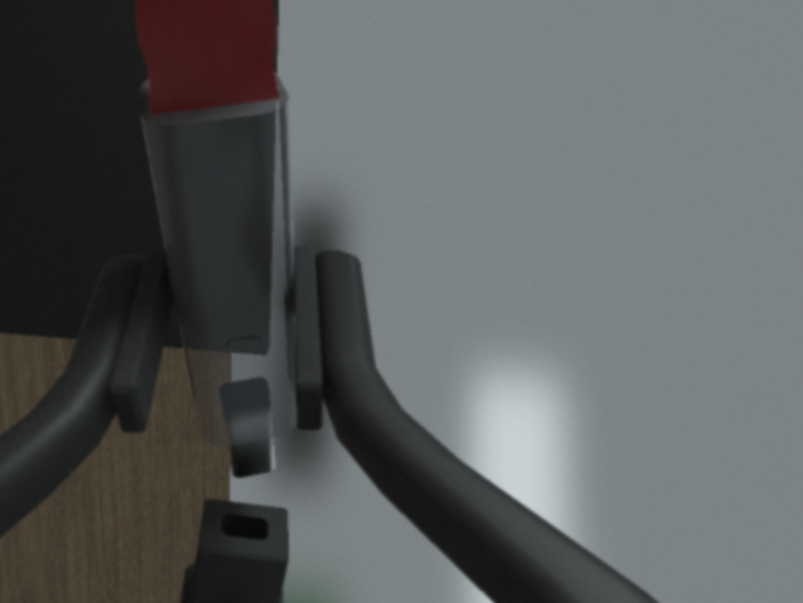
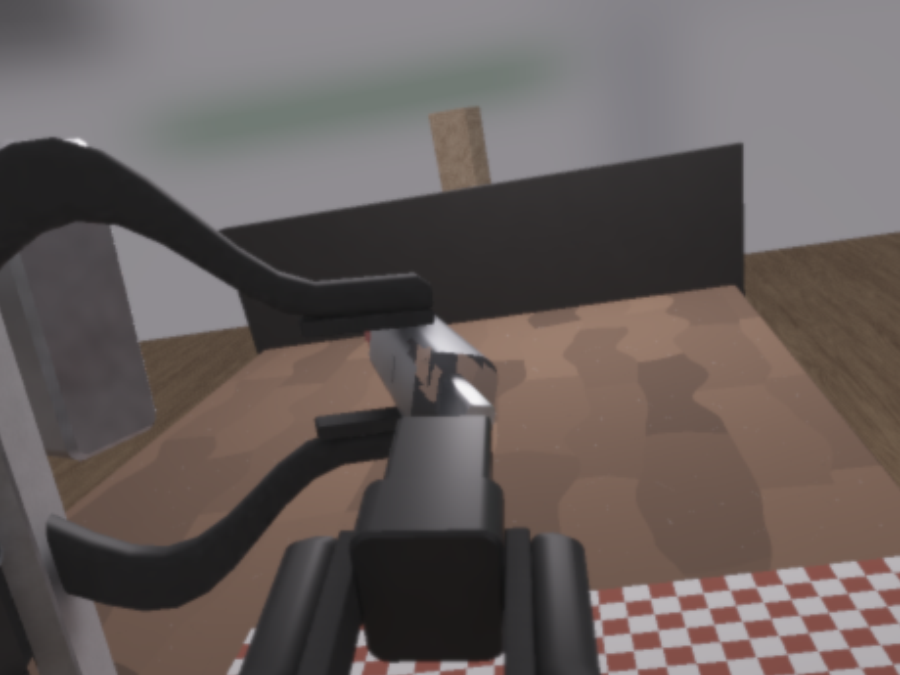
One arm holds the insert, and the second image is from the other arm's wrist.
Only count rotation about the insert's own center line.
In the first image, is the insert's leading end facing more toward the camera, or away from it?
away

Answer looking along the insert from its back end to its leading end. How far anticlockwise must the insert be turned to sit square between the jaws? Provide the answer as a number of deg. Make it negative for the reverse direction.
-12

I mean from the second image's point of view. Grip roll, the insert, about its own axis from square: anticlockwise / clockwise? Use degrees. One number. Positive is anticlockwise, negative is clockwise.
-12

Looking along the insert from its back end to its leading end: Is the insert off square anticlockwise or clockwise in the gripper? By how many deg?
anticlockwise, 12 degrees

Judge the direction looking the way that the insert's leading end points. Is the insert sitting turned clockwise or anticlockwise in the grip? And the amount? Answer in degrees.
anticlockwise, 12 degrees
